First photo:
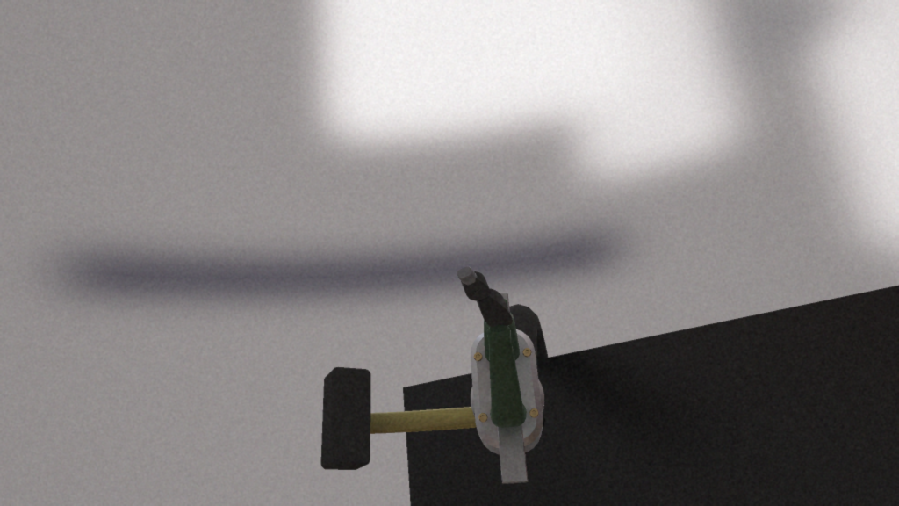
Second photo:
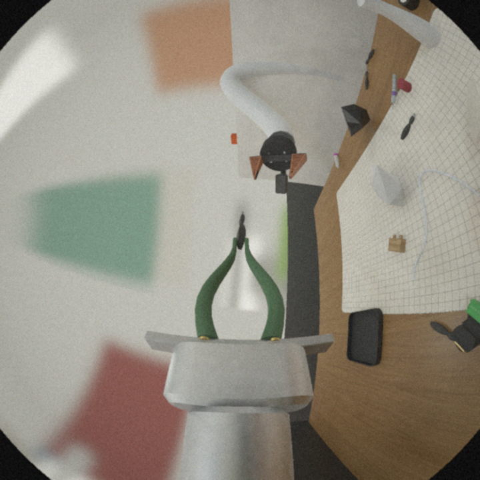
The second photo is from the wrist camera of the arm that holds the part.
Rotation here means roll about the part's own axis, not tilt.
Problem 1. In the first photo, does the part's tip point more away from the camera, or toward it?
Toward

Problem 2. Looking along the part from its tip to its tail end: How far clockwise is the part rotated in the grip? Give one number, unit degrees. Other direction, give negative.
-16

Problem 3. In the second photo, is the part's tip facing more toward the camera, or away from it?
Away

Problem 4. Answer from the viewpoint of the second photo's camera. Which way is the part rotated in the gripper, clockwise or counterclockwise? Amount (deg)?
Clockwise, 16°

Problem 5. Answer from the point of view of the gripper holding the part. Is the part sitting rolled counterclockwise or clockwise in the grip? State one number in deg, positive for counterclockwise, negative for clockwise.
-16
